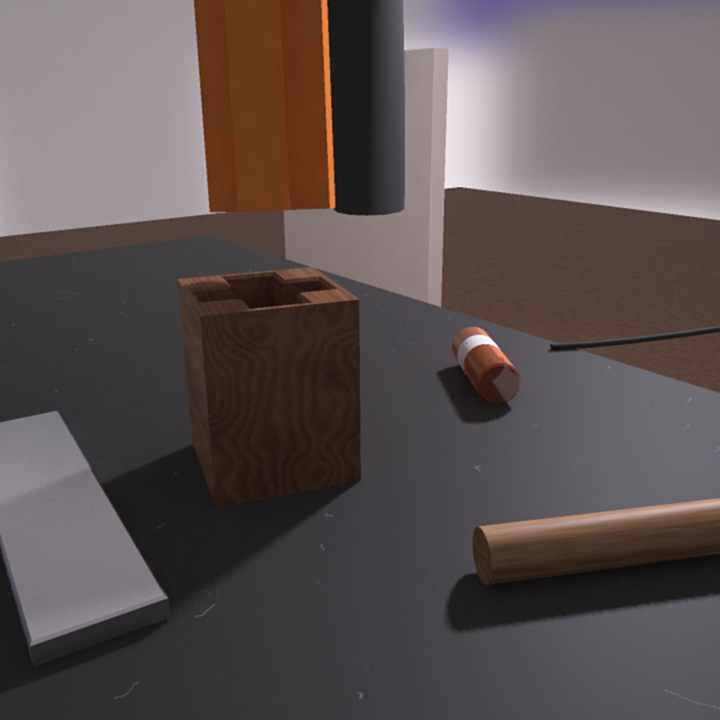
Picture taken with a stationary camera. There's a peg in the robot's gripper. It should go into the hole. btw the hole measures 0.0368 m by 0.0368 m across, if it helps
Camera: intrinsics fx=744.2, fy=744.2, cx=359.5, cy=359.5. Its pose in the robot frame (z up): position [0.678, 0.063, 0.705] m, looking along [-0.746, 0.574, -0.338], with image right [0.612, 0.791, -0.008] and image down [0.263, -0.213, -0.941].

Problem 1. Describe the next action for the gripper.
Tilt the peg's back end 7.6 deg nearer to the camera, pivoting on its leading end. Turn it 25.3 deg anticlockwise, as seen from its back end. Shift the peg 4.0 mm to the left and 12.1 mm nearer to the camera. Then slide it straight in.
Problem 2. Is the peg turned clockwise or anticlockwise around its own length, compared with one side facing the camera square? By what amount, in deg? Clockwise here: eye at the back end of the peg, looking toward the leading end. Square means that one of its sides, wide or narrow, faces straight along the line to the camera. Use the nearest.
Clockwise, 11.5 deg
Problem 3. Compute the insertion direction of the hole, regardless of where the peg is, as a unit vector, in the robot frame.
[0.00, 0.00, -1.00]
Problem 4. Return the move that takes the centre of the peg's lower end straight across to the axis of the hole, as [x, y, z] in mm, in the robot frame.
[8.3, -9.6, 0.0]
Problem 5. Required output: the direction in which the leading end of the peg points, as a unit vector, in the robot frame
[0.12, -0.06, -0.99]
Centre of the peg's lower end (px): (273, 210)
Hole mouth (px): (263, 288)
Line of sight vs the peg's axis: 89.3 deg
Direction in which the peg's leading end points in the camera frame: [0.03, 0.98, 0.21]
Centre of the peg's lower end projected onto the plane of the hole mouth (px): (276, 278)
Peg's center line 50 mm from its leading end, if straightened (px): (264, 19)
